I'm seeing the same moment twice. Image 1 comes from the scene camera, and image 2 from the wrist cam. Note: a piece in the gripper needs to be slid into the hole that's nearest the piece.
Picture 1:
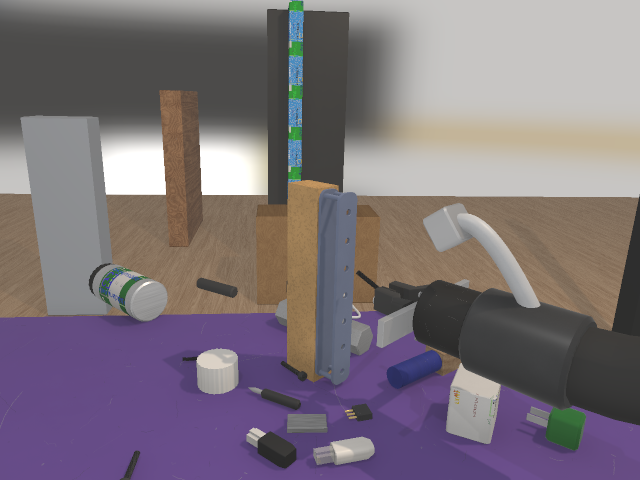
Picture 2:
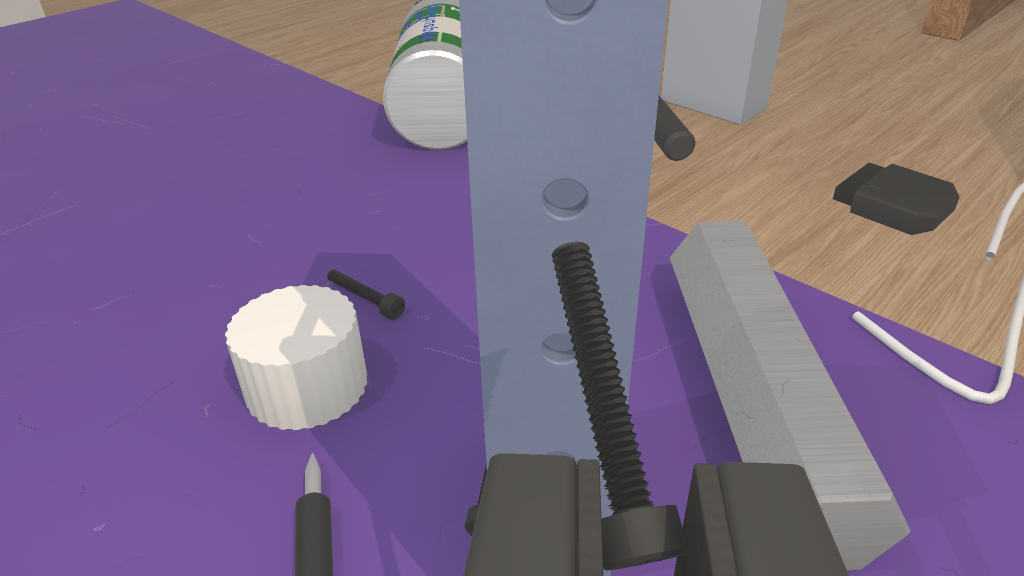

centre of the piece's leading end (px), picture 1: (357, 271)
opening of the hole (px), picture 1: (346, 268)
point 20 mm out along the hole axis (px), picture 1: (362, 274)
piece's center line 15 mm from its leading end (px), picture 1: (369, 281)
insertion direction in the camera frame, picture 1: [-0.71, -0.21, 0.67]
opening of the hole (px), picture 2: (565, 199)
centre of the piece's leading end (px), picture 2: (570, 250)
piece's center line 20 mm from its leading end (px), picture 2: (606, 402)
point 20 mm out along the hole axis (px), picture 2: (563, 284)
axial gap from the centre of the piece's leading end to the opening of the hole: 13 mm
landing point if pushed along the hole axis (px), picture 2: (570, 198)
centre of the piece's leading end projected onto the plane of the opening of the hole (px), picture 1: (347, 268)
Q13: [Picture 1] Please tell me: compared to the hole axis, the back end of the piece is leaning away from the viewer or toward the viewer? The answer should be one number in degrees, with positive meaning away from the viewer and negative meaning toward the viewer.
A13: 26.0
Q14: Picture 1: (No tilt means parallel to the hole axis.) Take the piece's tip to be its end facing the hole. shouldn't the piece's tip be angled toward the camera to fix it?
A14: no
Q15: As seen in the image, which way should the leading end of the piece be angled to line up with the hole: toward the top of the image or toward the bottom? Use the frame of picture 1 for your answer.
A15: bottom
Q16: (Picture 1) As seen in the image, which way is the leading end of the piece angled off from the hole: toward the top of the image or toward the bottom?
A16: top
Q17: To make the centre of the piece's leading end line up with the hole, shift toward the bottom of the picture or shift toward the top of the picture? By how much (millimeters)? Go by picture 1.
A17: 1 mm down
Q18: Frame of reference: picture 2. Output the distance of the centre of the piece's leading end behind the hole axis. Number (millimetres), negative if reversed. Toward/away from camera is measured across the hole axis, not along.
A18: 0
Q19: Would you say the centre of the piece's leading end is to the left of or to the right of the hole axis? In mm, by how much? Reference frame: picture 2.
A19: 1 mm right
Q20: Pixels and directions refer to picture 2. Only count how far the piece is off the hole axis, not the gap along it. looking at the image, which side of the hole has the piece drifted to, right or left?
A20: right
